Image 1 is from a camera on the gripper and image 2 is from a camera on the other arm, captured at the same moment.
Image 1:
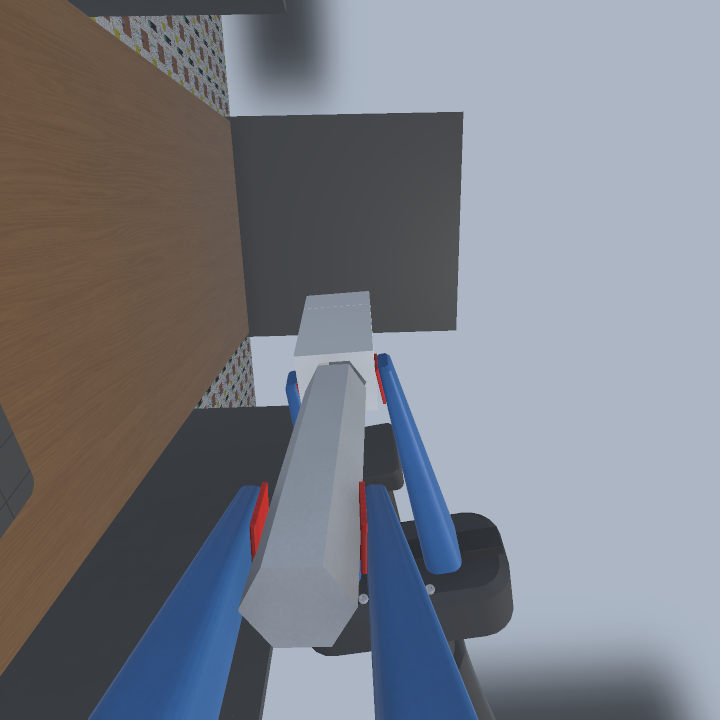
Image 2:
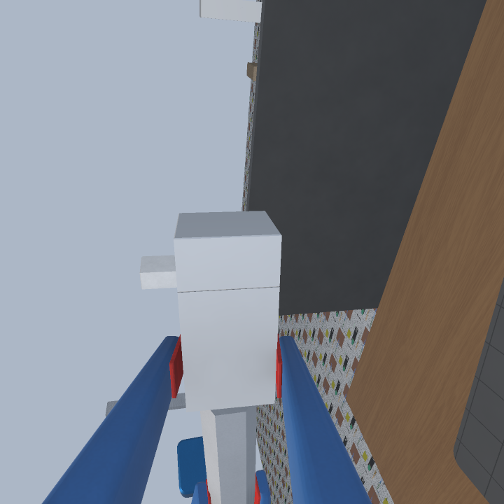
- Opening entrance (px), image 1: (336, 384)
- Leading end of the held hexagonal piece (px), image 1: (335, 389)
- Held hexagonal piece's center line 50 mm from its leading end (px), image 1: (322, 464)
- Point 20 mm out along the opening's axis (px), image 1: (335, 414)
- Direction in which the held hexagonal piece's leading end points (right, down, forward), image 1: [0.03, -0.35, 0.93]
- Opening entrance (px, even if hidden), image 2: (228, 380)
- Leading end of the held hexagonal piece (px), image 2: (228, 391)
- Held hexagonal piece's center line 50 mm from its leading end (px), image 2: (231, 466)
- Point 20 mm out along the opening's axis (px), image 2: (229, 421)
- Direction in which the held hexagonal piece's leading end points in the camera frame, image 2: [0.01, -0.87, -0.49]
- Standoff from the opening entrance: 7.1 mm
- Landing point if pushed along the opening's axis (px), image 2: (227, 376)
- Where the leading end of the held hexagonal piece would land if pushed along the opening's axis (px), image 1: (336, 379)
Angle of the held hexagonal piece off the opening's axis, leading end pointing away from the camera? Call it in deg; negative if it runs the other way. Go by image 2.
-8
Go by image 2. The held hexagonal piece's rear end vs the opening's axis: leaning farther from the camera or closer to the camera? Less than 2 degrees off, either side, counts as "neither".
Farther
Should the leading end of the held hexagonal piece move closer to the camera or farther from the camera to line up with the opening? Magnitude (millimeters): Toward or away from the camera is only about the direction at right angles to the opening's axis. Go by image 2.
Closer, 2.2 mm
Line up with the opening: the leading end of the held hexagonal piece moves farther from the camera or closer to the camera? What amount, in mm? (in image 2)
Closer, 2.2 mm
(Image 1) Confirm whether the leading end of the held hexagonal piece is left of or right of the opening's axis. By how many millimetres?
Left, 0.3 mm
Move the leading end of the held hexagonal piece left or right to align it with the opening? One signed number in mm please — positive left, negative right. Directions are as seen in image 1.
-0.3
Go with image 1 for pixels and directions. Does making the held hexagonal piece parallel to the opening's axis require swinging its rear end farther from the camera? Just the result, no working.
Yes
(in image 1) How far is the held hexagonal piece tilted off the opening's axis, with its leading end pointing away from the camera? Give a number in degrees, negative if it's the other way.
8
